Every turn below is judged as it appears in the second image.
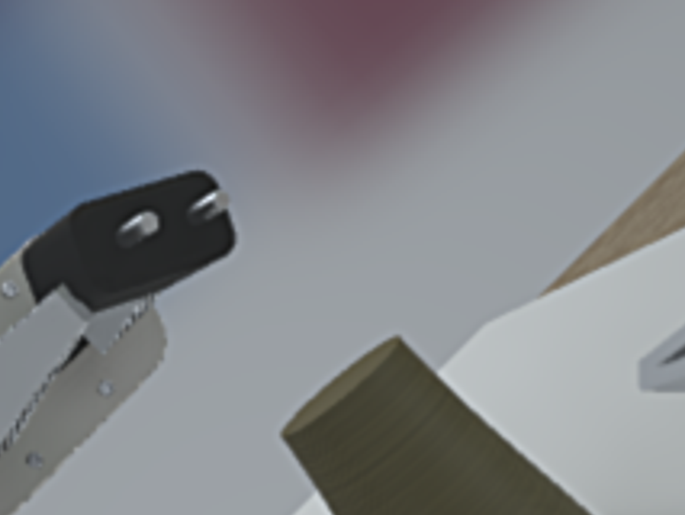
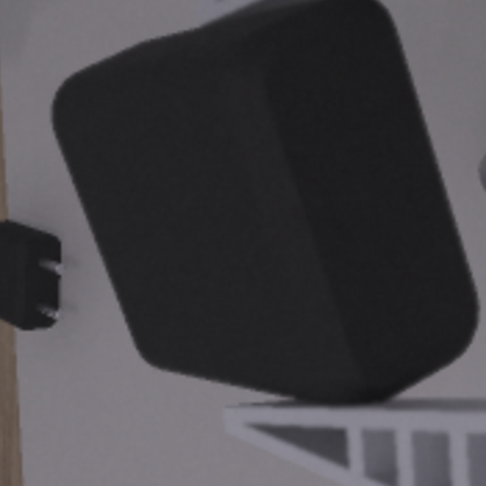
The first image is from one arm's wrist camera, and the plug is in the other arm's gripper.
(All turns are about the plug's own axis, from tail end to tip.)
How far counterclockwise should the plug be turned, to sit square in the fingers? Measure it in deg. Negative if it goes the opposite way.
-22
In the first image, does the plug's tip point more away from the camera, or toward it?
Toward
